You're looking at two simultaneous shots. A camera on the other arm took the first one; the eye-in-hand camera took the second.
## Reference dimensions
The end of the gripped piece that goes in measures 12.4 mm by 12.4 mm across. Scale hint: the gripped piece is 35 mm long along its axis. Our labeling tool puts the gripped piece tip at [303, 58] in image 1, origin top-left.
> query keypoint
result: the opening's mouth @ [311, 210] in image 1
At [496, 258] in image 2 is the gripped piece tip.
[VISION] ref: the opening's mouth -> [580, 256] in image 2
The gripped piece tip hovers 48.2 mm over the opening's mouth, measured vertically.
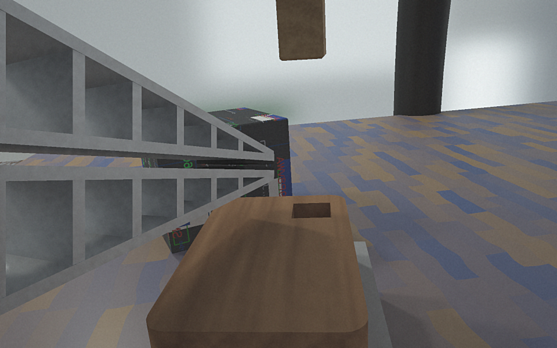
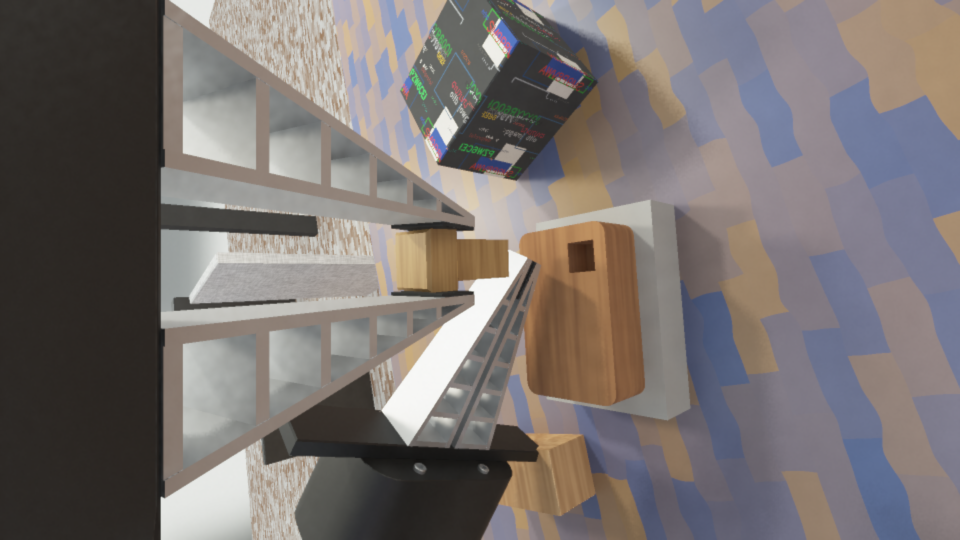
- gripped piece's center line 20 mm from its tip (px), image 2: [450, 260]
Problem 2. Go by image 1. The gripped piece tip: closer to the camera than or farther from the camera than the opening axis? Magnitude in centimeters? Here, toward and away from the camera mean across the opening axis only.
0.16 cm closer
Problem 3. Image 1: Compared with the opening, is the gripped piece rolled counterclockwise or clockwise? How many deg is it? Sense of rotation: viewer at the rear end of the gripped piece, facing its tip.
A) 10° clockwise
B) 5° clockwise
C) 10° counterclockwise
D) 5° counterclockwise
B
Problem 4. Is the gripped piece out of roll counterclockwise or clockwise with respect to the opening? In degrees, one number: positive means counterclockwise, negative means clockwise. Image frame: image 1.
-5
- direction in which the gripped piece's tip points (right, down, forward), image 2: [0.74, -0.04, 0.68]
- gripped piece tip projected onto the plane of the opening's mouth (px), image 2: [580, 260]
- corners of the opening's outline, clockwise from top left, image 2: [567, 243], [593, 239], [595, 270], [569, 273]
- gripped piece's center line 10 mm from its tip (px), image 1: [302, 21]
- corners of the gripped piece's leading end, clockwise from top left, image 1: [282, 61], [287, 58], [324, 56], [321, 58]
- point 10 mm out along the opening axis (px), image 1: [310, 181]
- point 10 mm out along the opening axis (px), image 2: [566, 256]
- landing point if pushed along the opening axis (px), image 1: [310, 212]
